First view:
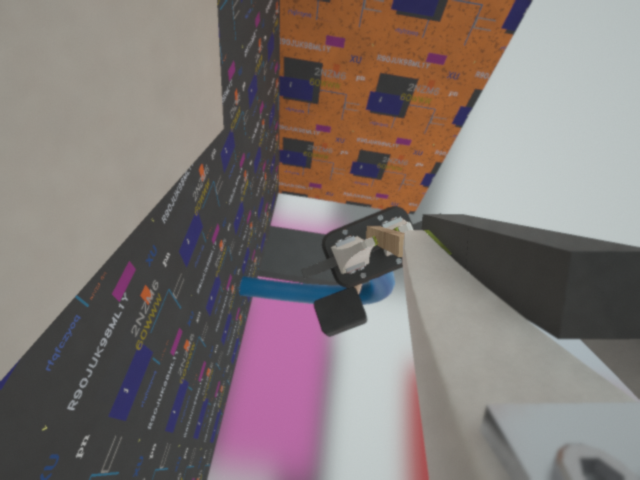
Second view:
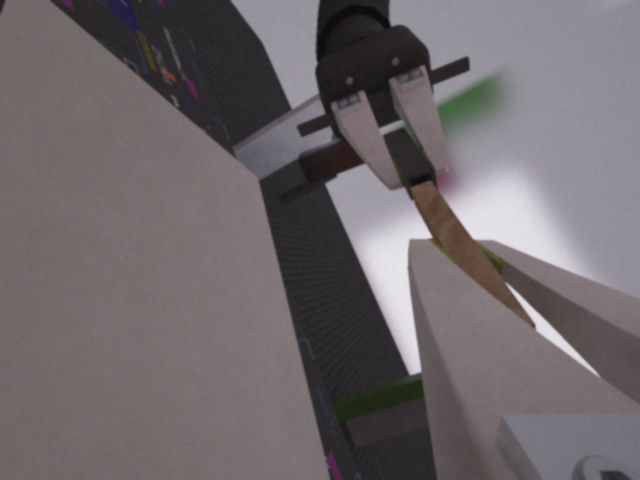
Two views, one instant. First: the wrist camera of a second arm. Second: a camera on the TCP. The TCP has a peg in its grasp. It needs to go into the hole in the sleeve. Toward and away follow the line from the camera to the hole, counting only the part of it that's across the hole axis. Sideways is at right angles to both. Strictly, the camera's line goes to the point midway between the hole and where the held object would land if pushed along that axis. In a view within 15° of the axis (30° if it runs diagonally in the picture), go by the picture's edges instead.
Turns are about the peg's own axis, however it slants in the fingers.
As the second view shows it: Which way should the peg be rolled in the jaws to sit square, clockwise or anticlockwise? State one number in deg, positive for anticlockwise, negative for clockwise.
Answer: -23
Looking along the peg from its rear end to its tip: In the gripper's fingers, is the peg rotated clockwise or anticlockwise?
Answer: anticlockwise
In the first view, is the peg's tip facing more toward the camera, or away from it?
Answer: toward
